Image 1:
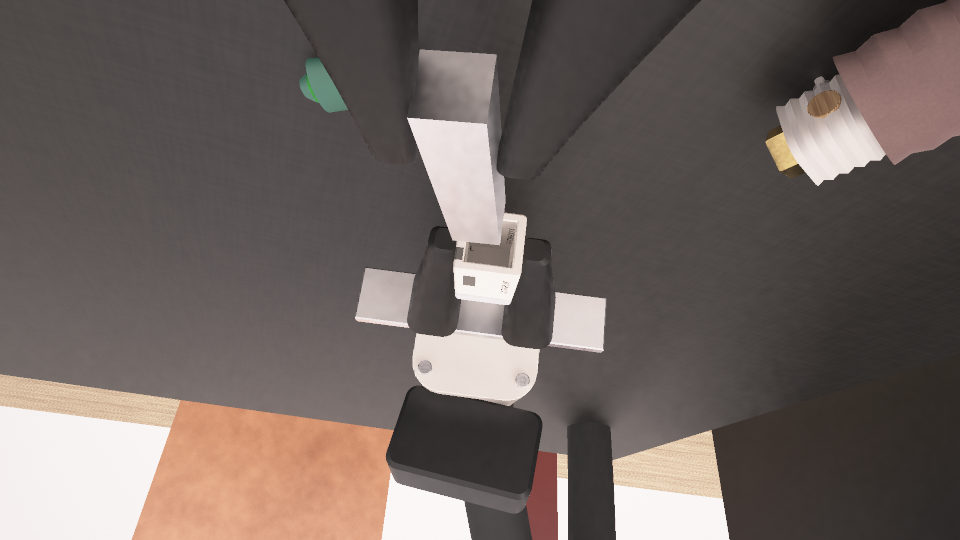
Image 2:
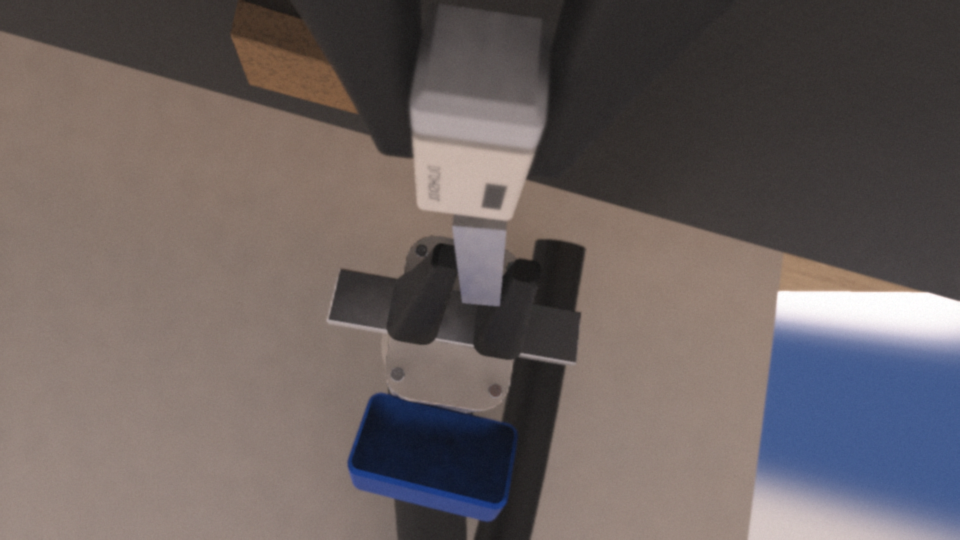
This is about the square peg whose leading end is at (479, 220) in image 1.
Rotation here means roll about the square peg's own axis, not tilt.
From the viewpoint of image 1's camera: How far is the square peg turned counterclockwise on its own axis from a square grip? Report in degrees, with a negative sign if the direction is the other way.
-2
